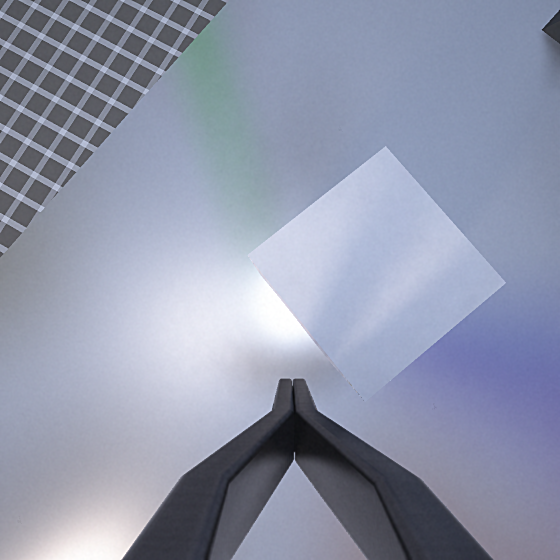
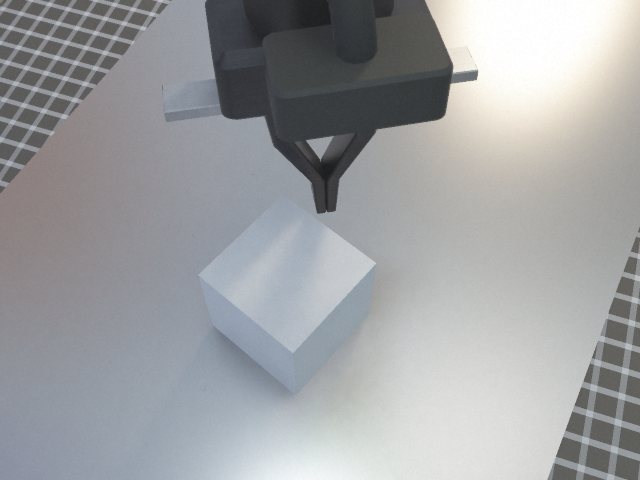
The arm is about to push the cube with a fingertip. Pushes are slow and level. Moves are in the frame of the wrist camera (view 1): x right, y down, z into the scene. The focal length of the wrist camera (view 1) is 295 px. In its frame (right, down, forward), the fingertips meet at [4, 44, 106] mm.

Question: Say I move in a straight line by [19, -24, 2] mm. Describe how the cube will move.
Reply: It slides, and turns counterclockwise by about 10° (seen from above).

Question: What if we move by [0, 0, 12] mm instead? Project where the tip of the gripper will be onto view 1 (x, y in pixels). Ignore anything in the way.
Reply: [290, 388]

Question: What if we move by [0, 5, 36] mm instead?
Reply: [288, 379]

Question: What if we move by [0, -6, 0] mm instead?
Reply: [292, 385]

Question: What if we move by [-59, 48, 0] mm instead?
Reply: [127, 532]

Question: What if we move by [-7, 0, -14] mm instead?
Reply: [272, 419]

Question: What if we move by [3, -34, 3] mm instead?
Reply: [299, 305]

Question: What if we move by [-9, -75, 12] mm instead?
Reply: [268, 202]
